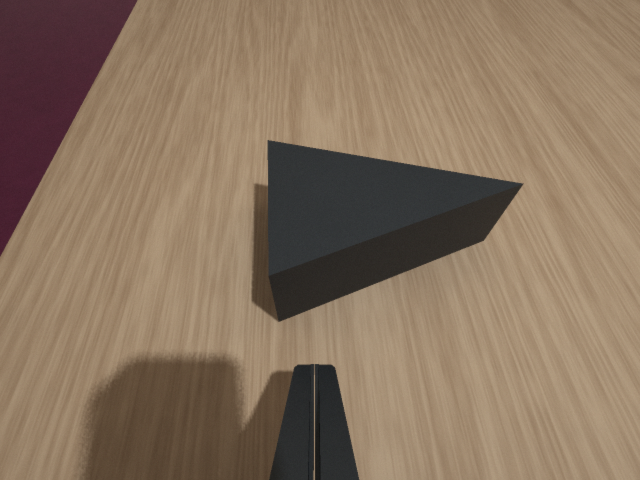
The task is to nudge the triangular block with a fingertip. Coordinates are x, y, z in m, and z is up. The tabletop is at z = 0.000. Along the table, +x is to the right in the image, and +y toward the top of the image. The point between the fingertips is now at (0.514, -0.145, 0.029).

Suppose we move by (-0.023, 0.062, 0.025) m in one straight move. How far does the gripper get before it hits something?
All the way

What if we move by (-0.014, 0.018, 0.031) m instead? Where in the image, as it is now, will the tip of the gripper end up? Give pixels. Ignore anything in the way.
(251, 246)

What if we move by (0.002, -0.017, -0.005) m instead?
(322, 446)

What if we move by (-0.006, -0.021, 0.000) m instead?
(284, 466)

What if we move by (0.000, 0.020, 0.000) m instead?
(315, 299)

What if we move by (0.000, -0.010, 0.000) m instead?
(314, 411)

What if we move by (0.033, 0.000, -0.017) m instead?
(424, 385)
